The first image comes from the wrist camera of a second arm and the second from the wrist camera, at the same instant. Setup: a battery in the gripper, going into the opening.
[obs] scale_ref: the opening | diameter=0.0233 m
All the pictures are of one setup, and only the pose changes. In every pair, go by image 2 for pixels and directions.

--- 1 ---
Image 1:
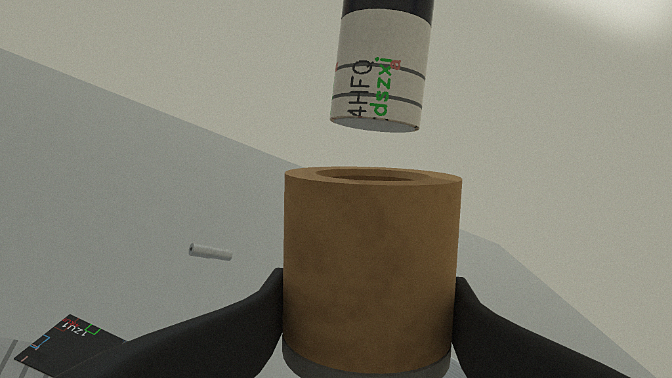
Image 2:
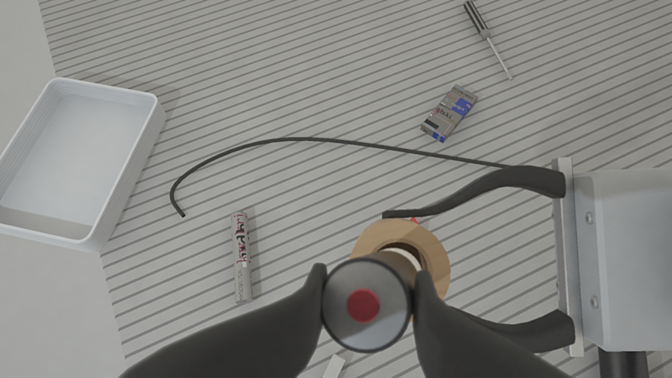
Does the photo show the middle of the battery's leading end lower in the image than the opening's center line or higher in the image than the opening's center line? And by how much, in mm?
0.1 mm lower

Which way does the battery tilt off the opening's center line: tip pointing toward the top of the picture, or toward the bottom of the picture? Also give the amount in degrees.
4 deg down

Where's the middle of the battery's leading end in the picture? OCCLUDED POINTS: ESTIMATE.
x=393, y=276

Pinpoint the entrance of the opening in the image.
x=398, y=271

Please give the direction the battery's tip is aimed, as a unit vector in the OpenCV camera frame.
[0.22, 0.10, 0.97]

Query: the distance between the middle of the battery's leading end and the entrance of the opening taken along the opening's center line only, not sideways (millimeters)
11.0

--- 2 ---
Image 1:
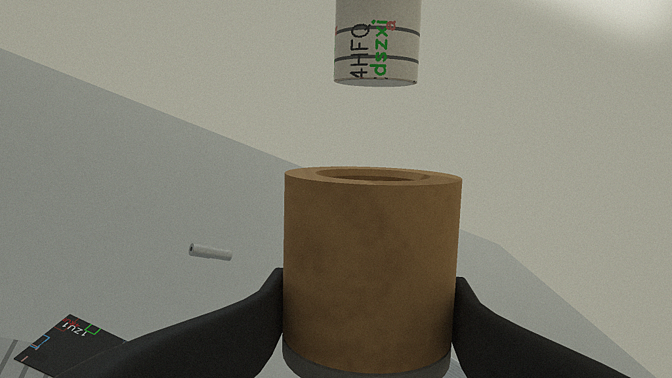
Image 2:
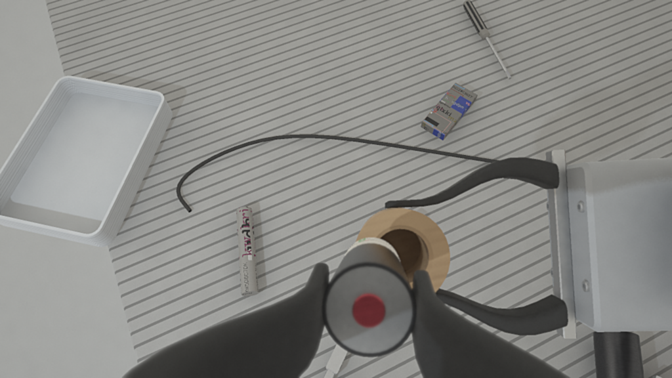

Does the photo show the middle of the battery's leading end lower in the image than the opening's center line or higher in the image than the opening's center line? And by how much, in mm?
0.7 mm lower

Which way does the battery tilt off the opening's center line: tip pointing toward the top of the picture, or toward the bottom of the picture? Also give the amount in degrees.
0 deg

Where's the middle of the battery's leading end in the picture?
x=371, y=265

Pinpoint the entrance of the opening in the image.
x=401, y=256

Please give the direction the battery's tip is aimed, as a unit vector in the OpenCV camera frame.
[0.09, 0.03, 1.00]

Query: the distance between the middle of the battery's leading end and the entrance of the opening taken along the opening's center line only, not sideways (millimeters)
21.7

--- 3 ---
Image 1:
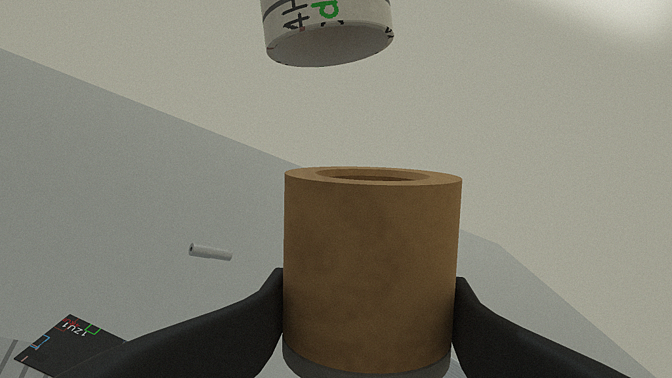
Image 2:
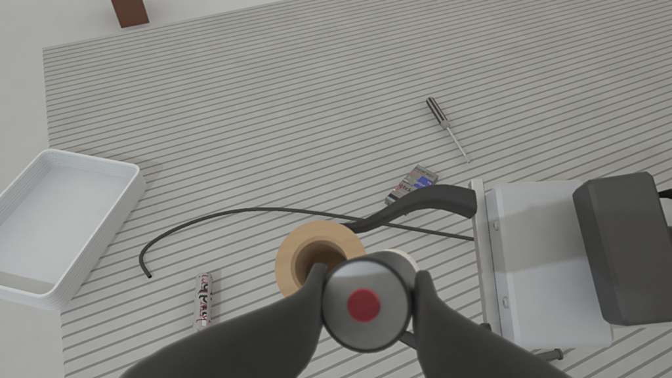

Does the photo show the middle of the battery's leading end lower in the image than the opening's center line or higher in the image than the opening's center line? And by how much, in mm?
6.8 mm lower

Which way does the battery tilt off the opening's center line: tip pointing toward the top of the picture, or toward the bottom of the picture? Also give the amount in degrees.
10 deg up

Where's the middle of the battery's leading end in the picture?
x=391, y=277

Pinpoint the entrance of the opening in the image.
x=321, y=266

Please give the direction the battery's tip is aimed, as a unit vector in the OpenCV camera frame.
[0.21, 0.10, 0.97]

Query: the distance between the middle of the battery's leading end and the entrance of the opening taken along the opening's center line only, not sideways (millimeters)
23.2

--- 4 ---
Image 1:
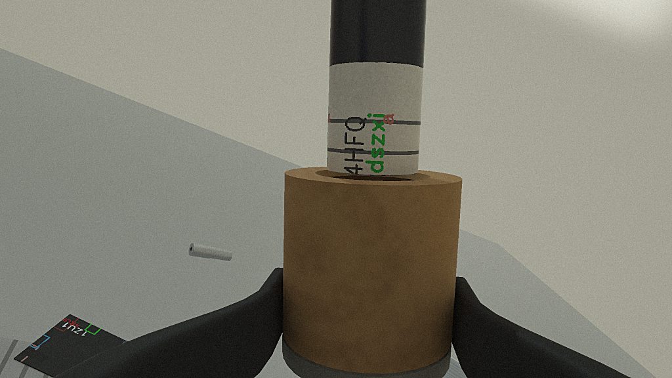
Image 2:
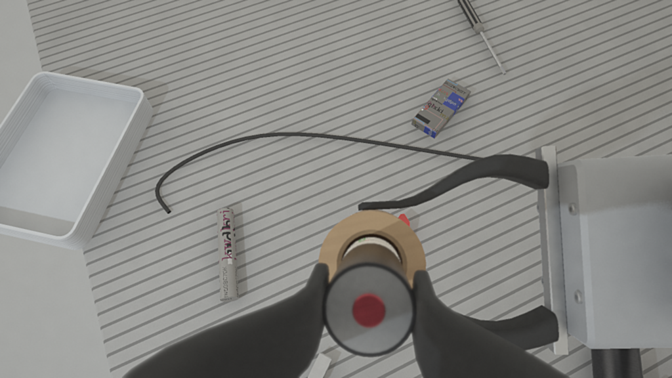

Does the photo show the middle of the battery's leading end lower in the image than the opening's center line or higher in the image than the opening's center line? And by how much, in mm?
0.1 mm lower

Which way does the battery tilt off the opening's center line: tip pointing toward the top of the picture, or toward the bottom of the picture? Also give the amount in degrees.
0 deg

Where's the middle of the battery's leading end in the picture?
x=371, y=265

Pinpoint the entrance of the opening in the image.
x=371, y=265

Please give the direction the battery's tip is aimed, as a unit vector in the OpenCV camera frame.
[0.09, 0.03, 1.00]

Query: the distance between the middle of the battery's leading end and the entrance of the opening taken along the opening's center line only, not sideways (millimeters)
0.5

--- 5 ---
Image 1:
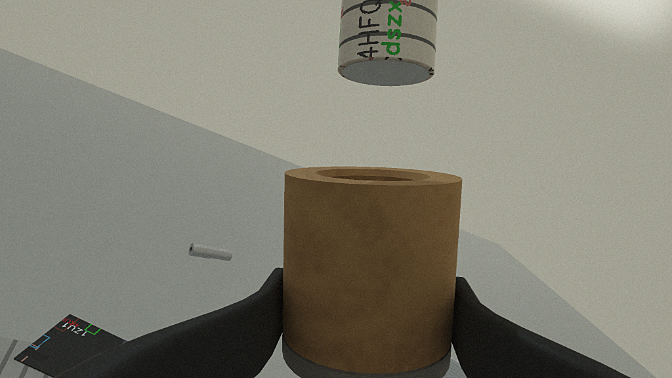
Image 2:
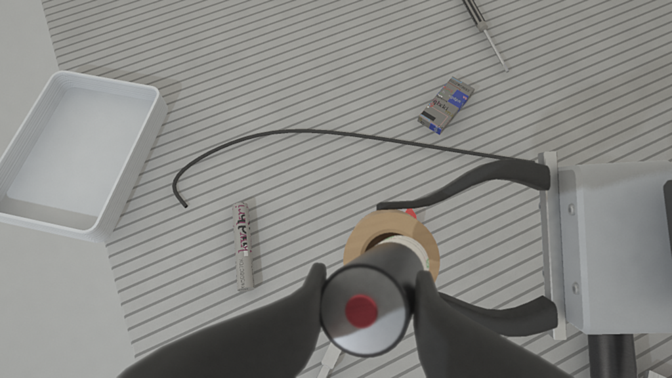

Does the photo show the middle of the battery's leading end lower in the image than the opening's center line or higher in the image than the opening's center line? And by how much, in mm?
2.1 mm higher

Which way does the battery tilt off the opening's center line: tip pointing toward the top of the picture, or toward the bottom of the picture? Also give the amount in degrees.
0 deg

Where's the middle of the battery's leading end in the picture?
x=400, y=263

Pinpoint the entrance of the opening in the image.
x=391, y=260

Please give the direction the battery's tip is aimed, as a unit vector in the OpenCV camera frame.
[0.26, 0.01, 0.97]

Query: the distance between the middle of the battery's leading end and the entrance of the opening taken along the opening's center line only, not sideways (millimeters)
22.2

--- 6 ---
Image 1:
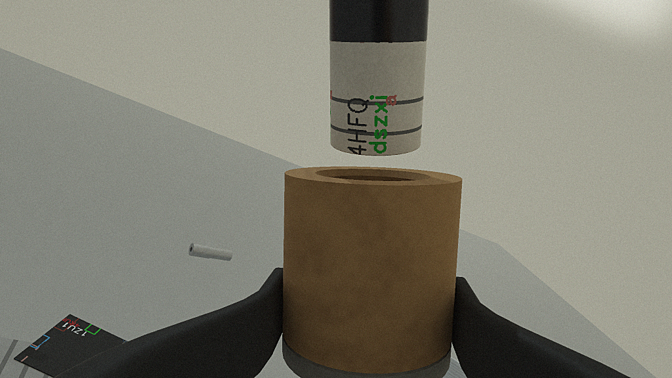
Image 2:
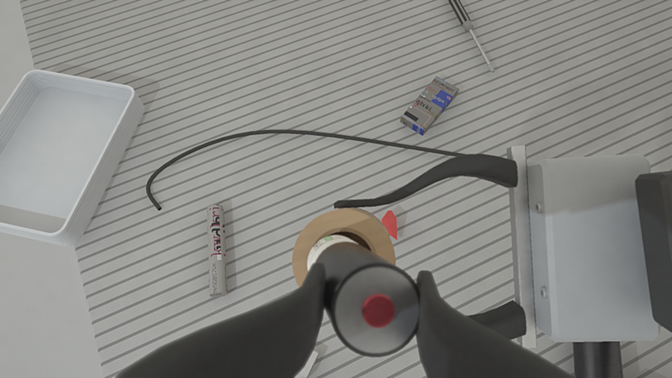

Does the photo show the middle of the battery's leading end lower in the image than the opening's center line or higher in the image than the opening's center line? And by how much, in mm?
0.3 mm higher

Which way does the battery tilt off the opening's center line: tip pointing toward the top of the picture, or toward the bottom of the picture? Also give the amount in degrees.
0 deg

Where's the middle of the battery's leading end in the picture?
x=335, y=263

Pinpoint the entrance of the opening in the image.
x=343, y=261

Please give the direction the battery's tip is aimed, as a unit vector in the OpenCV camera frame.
[-0.13, 0.01, 0.99]

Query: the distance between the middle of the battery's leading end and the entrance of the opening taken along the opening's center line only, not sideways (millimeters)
6.8
